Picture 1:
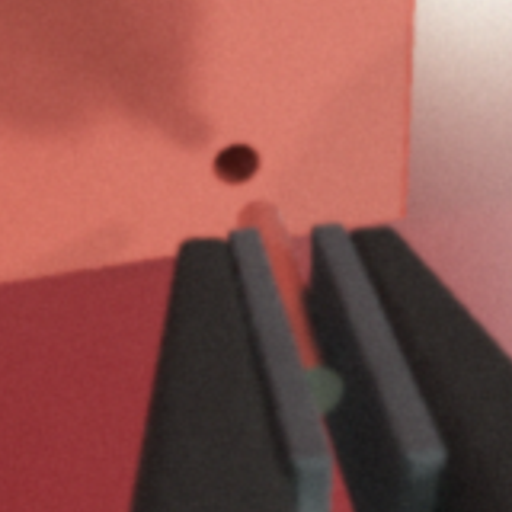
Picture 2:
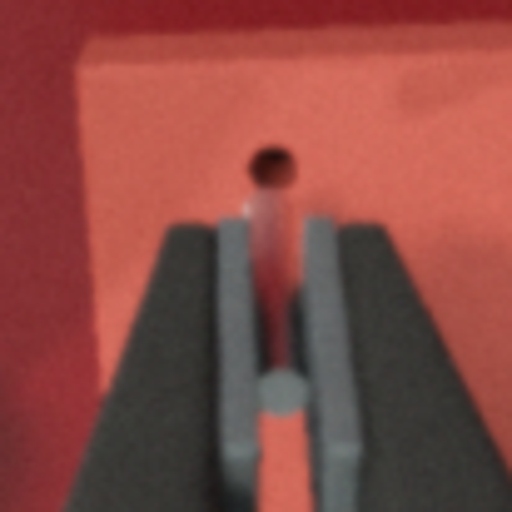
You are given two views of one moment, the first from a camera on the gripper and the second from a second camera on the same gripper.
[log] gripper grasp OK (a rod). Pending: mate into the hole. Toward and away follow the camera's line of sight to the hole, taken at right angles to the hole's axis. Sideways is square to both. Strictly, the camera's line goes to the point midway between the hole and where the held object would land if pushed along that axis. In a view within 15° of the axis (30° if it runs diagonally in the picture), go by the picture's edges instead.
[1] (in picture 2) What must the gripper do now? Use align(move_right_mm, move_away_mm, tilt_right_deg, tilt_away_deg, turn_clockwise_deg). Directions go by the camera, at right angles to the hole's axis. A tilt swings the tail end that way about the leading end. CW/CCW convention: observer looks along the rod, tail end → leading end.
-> align(0.0, 0.0, -5, -7, 0)
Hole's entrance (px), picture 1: (236, 164)
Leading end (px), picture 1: (258, 220)
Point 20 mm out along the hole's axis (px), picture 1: (286, 290)
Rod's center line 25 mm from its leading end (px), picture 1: (307, 371)
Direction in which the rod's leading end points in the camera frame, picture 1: [-0.01, -0.50, 0.87]
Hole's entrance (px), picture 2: (273, 170)
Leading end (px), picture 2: (268, 209)
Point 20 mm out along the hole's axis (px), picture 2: (262, 255)
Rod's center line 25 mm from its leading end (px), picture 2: (279, 374)
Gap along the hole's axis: 10 mm
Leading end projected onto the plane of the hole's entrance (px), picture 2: (273, 170)
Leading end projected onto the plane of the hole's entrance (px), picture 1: (236, 164)

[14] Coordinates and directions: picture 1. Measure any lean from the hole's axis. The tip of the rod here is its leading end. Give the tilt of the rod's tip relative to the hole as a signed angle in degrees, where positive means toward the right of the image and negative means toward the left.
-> +2°

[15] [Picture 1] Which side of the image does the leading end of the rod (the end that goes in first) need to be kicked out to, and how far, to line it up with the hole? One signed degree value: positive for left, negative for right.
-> 2°
